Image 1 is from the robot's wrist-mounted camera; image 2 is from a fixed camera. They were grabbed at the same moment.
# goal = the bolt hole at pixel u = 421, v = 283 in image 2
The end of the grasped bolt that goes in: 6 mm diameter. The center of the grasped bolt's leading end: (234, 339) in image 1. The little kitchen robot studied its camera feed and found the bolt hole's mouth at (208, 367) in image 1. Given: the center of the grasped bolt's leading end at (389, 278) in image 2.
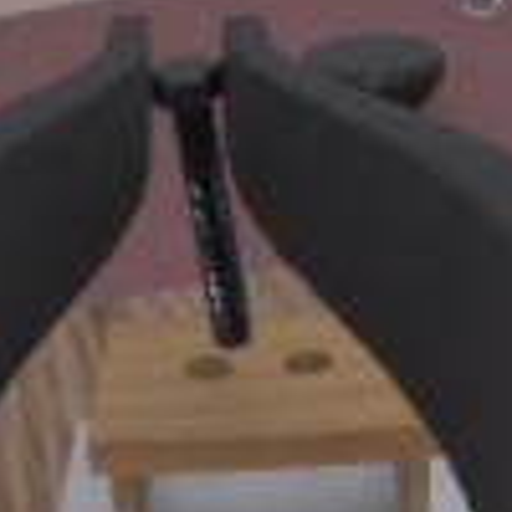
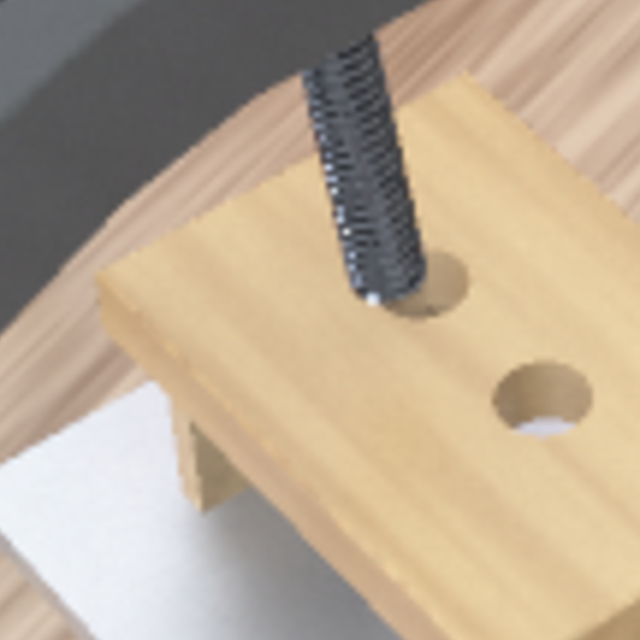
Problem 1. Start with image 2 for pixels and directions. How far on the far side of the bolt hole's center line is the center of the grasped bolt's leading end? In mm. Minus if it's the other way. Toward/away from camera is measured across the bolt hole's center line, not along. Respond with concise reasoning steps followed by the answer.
Image 2: bottom at (389, 278), bolt hole at (421, 283)
Image 1: bottom at (234, 339), bolt hole at (208, 367)
Let g be the gap along the axis, d the offset away from image 2's camera, and s the offset to the right in image 2
s ≈ -2.4 mm
In image 2 it looks 0.6 mm out along the axis: 0.68 g + 0.73 d = 0.6
In image 1 it looks 4.0 mm across the axis (right is positive): -0.81 d + 0.59 s = 4.0
Solving: g = 8.1 mm, d = -6.7 mm
Answer: -6.7
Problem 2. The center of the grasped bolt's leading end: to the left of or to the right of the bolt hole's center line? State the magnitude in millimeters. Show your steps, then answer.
Bottom at (389, 278), bolt hole at (421, 283)
Gap along the axis ≈ 8.1 mm
Pushed straight in, it lands at (395, 351)
Its miss has a component of 31.7 px to the left
Scale that way ≈ 13.4 px/mm
Offset = 31.7 / 13.4 = 2.4 mm
Answer: 2.4 mm left
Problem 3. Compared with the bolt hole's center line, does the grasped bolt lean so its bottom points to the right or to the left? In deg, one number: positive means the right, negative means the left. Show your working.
Bottom at (389, 278)
20 mm back along its center line: (344, 79)
If it were straight, that would be at (371, 84)
The difference has a component of 26.8 px to the left
At about 14.44 px/mm, that's 26.8 / 14.44 = 1.9 mm
Its top leans asin(1.9 / 20) = 5° that way, so its bottom points to the right
Answer: 5
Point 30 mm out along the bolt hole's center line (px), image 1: (193, 189)
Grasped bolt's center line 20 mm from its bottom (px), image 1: (212, 220)
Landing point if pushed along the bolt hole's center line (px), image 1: (237, 385)
